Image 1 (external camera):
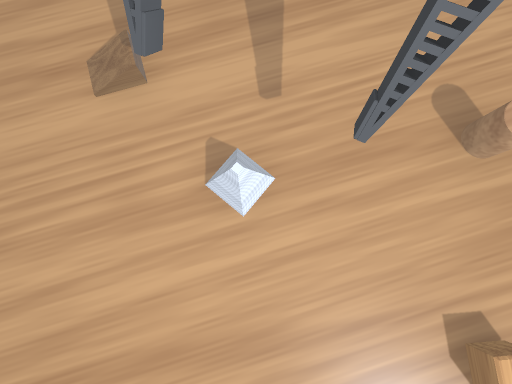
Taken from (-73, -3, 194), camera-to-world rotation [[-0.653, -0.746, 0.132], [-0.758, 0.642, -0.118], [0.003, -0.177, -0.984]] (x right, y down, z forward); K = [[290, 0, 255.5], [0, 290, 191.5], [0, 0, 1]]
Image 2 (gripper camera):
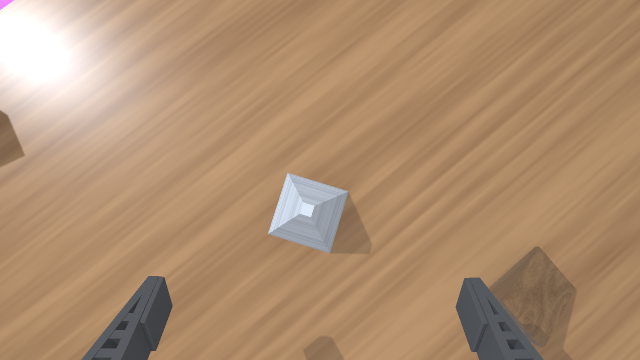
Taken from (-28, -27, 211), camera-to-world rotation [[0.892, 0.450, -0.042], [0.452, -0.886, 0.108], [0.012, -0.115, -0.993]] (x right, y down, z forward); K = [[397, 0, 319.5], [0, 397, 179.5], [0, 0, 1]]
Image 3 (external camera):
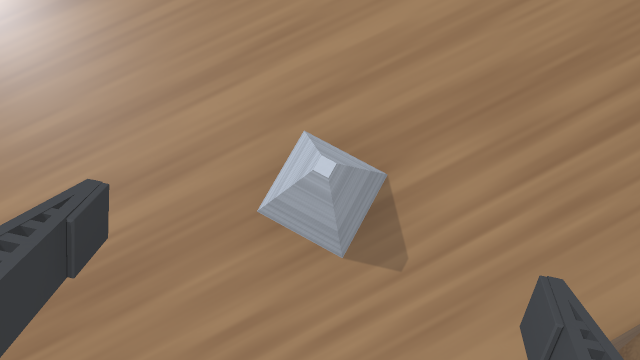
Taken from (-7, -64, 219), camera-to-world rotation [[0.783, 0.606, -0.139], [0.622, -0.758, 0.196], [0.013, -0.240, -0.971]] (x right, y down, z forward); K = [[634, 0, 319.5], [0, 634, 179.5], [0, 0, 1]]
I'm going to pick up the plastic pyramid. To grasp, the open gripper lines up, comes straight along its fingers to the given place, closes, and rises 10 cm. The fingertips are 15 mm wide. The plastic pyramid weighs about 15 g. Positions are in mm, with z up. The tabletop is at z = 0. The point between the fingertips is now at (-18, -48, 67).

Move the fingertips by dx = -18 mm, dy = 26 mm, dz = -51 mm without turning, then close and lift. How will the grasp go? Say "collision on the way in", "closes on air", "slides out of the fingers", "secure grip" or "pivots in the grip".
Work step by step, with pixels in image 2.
Open fingertips: (201, 207) and (410, 209)
Their height above the table: 15 mm
Way in: clear.
The fingers overlap it by 18 mm from their tips.
Width at the pads: 25 mm
Once gripped, the pads press on it about 25° from head-on.
Weight: about 15 g
Center of mass: (308, 211)
The pads can hold that.
Answer: secure grip
